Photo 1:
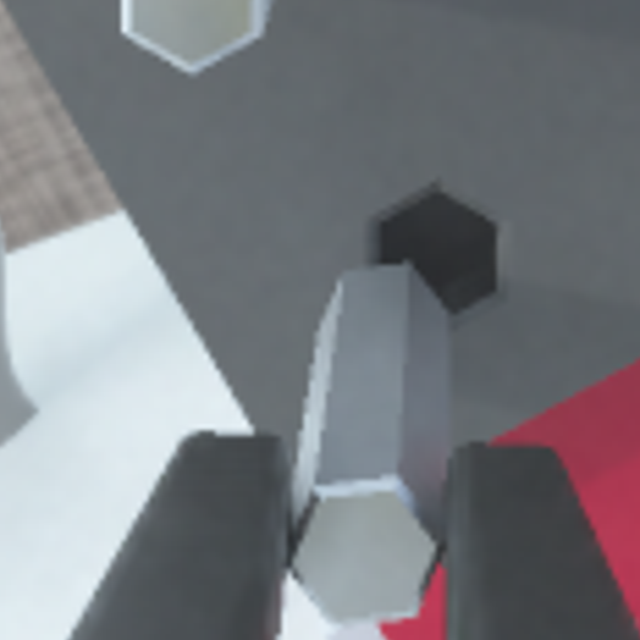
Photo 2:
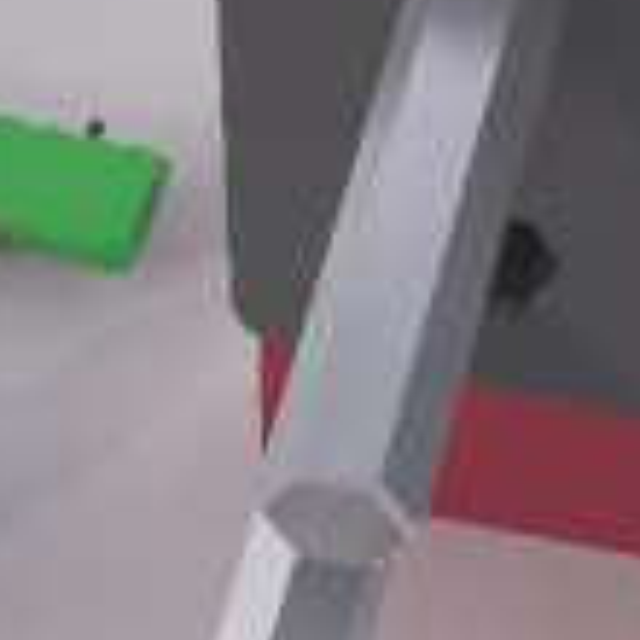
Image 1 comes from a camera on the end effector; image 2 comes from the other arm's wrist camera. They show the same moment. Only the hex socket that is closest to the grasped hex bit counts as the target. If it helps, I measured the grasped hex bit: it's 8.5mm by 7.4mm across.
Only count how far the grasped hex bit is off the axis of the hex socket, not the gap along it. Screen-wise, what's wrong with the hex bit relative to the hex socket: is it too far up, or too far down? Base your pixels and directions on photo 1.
It's too far down on the screen.
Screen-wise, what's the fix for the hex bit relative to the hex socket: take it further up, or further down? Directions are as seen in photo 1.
Take it further up on the screen.
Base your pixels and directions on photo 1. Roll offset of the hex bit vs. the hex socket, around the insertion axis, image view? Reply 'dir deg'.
cw 22
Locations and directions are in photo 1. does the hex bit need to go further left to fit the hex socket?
no
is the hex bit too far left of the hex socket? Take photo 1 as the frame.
yes
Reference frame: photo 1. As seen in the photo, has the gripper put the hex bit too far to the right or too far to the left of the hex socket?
It has put it too far to the left.
